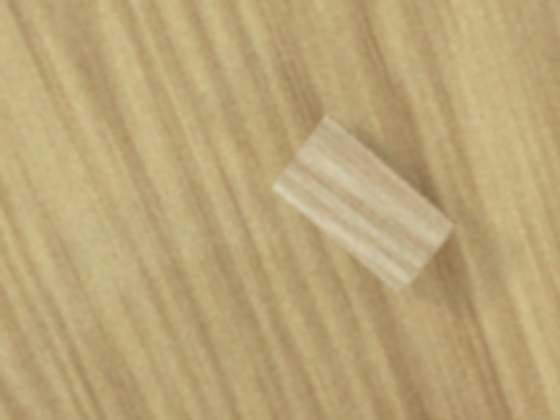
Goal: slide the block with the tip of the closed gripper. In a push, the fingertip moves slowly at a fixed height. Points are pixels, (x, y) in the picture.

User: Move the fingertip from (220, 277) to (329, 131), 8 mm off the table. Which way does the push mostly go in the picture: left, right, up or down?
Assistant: up

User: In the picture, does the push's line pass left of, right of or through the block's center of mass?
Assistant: Left of it

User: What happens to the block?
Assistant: It slides, and turns clockwise by about 45° (seen from above).
